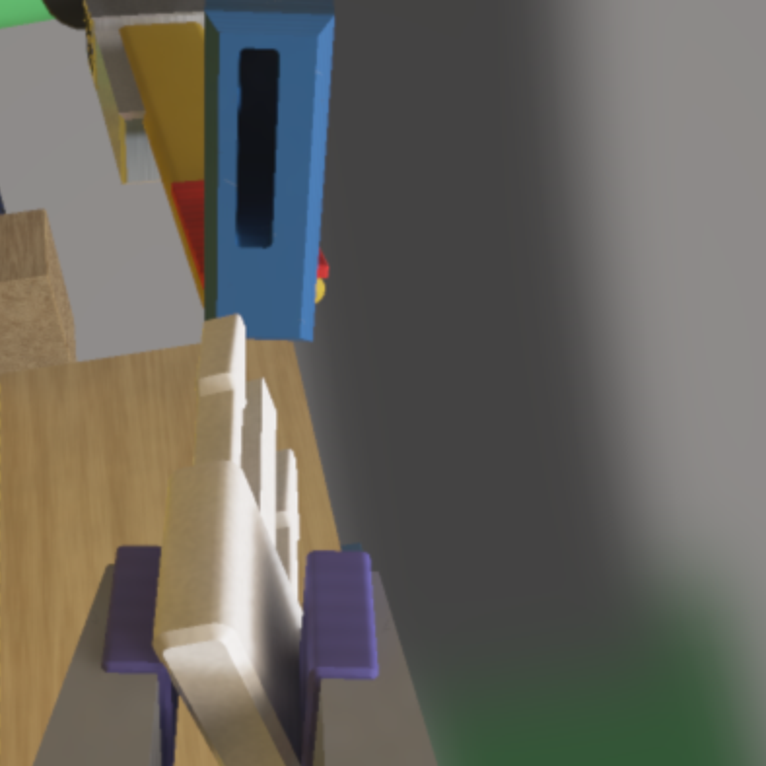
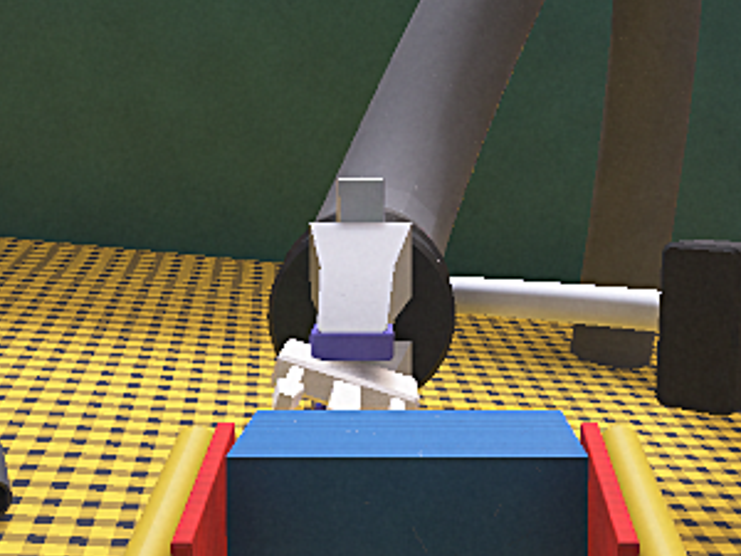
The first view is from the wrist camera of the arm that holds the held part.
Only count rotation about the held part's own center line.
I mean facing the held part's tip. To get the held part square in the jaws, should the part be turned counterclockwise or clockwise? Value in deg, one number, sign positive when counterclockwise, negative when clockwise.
18
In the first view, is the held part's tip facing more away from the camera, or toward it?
away
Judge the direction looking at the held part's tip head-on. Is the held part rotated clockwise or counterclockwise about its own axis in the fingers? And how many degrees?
18° clockwise
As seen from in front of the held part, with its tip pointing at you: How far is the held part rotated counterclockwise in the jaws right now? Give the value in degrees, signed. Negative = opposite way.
-18
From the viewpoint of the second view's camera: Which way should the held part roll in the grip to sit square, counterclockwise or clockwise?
counterclockwise
